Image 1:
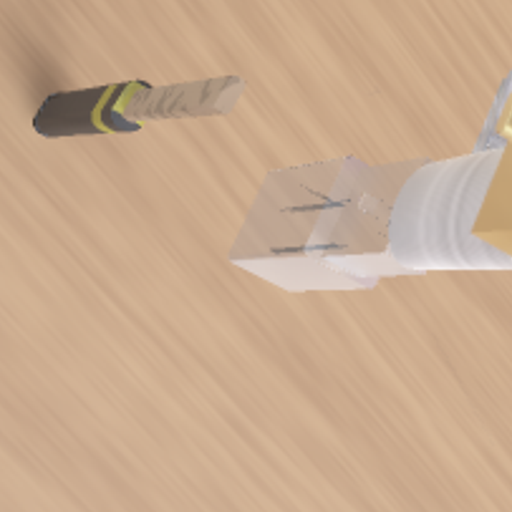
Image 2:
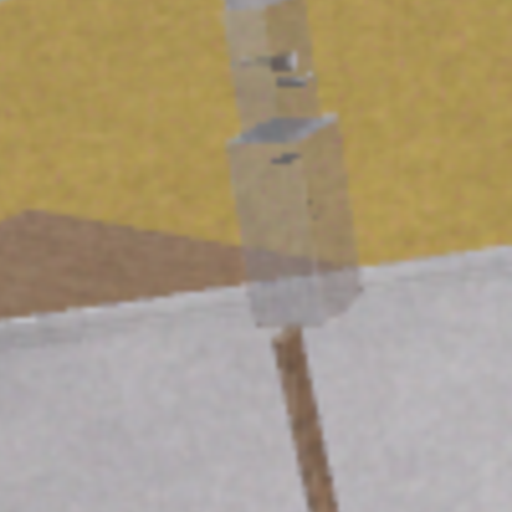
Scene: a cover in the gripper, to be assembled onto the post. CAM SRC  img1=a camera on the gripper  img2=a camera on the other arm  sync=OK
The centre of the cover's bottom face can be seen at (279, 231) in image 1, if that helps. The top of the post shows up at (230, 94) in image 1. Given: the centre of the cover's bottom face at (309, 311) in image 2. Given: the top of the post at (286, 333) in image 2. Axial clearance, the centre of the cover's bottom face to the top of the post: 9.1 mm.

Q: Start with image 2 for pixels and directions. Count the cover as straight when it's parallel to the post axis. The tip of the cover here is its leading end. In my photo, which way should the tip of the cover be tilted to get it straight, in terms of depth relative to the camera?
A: Away from the camera
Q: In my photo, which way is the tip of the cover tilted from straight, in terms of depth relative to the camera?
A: Toward the camera
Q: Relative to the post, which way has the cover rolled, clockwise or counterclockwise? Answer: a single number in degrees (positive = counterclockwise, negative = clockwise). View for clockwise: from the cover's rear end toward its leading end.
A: 2
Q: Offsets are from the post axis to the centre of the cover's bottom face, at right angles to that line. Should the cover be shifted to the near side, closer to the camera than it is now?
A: No
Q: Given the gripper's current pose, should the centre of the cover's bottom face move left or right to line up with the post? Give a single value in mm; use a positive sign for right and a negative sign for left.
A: -3.5
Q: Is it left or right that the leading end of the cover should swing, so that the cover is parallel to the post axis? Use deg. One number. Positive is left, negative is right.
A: -3
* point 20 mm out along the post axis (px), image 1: (287, 87)
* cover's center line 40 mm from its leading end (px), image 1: (441, 213)
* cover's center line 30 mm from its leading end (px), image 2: (272, 60)
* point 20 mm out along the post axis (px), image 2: (255, 187)
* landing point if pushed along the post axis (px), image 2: (323, 379)
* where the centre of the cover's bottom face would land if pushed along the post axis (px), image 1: (254, 228)
